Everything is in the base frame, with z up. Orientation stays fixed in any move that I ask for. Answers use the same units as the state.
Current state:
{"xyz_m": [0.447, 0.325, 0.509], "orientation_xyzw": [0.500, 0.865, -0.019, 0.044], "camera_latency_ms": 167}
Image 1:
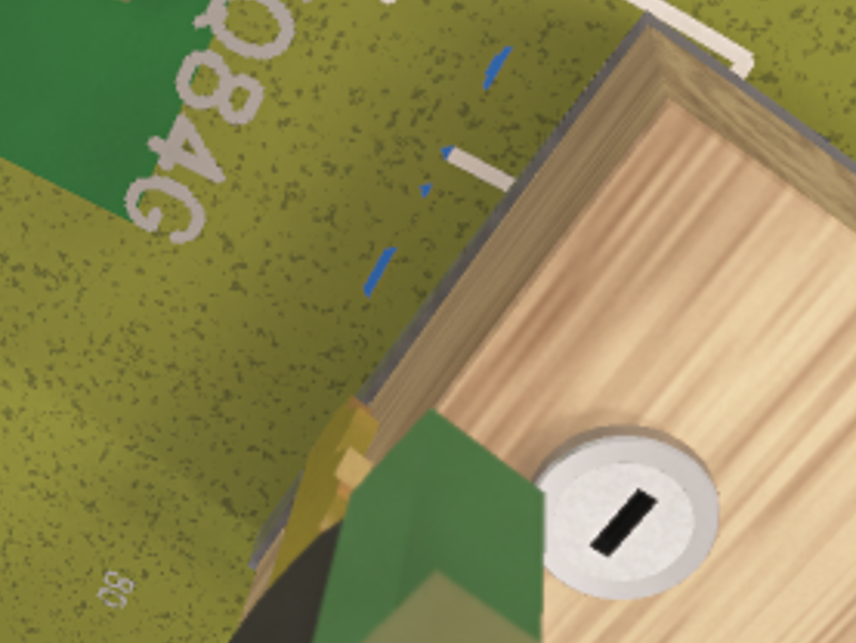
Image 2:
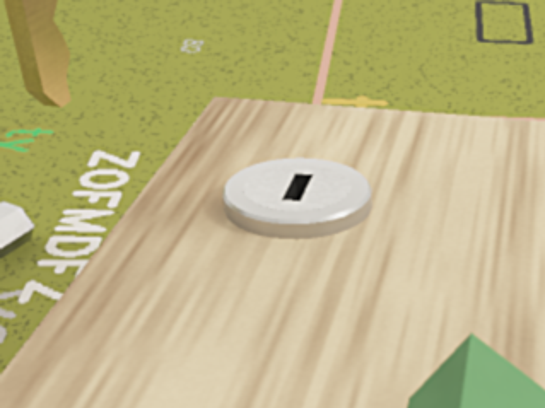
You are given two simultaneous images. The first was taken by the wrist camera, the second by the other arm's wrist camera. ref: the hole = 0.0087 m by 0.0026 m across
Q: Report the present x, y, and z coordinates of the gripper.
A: [0.447, 0.325, 0.509]
